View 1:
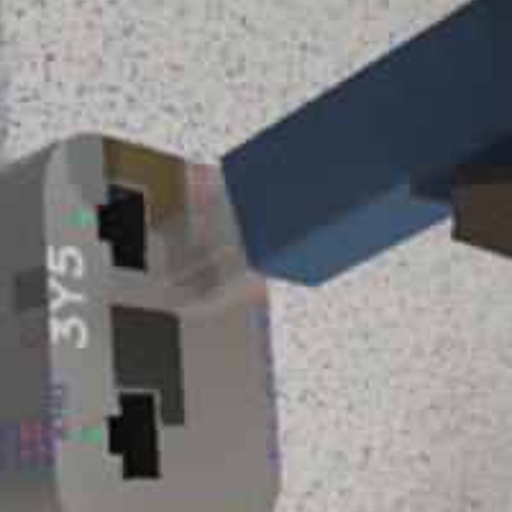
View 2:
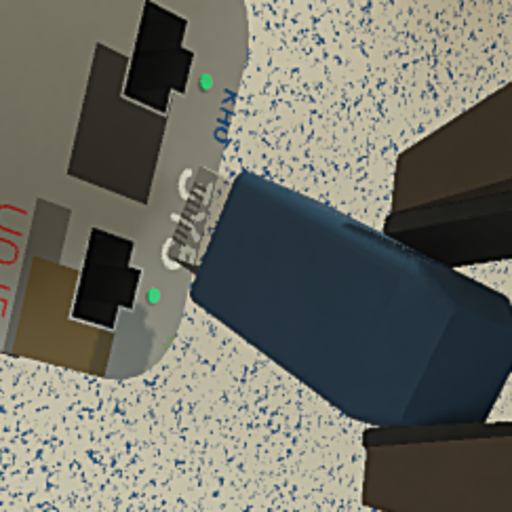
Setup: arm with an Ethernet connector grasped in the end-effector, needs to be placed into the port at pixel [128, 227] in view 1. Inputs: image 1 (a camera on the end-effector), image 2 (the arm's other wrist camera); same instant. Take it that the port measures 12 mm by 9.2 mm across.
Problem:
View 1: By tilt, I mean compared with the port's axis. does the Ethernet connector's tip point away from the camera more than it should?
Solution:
no

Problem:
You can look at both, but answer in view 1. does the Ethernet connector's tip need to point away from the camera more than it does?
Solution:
yes

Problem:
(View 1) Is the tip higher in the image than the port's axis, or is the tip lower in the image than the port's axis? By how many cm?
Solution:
lower, 0.79 cm

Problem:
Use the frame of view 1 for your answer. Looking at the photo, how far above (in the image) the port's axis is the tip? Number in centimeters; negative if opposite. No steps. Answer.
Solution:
-0.79

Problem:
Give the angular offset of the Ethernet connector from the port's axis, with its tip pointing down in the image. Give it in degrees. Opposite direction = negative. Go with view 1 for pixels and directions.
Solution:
+12

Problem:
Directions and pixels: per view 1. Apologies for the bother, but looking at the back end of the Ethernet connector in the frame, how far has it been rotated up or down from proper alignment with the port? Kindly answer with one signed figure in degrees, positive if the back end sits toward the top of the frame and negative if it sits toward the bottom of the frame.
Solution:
+12°

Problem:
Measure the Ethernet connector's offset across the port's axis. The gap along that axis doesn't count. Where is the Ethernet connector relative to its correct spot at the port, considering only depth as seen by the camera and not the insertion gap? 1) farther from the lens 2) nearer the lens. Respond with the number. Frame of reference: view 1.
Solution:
2

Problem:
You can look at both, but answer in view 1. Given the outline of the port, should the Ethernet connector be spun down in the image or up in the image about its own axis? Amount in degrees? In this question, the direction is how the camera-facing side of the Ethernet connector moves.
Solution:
0 deg
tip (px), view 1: x=174, y=276
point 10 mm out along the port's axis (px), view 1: x=178, y=211
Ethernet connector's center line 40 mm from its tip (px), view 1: x=440, y=125
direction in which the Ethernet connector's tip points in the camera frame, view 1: [-0.79, 0.38, 0.48]
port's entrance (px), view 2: x=102, y=279
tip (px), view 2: x=202, y=218
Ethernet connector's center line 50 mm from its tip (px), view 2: x=423, y=353
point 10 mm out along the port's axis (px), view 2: x=143, y=285
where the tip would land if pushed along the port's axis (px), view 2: x=146, y=214
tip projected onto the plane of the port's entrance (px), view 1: x=107, y=295
